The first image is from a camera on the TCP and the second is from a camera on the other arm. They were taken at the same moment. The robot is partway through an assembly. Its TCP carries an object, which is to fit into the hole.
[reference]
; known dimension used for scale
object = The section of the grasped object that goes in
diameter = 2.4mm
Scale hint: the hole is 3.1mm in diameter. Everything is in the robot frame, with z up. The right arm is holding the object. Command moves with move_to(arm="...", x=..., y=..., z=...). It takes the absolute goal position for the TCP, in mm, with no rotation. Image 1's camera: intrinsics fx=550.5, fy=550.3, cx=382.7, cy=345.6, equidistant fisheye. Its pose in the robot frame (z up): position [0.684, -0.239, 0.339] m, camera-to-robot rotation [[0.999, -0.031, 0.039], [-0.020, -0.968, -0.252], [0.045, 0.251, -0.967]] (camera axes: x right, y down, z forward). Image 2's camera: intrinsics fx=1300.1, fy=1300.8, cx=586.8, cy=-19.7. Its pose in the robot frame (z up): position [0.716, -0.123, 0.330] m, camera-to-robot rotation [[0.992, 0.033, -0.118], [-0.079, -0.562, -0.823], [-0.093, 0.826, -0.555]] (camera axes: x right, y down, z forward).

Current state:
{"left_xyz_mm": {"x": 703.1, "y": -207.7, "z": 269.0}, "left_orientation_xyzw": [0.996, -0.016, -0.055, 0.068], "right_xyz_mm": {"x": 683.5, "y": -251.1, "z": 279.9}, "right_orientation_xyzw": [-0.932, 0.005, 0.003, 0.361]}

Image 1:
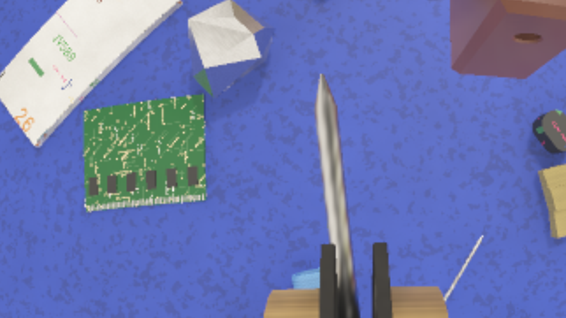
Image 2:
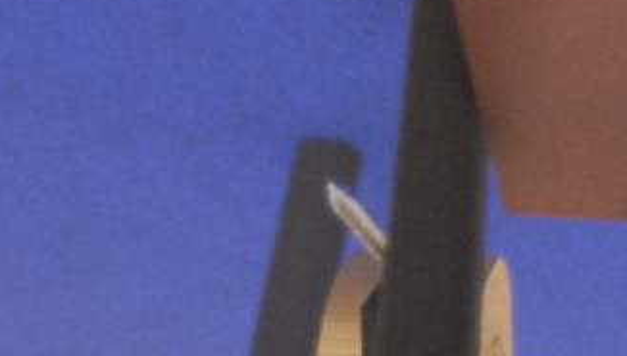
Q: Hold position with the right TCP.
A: move_to(arm="right", x=683.5, y=-251.1, z=279.9)
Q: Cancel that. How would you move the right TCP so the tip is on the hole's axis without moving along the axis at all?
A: move_to(arm="right", x=705.9, y=-251.8, z=276.8)
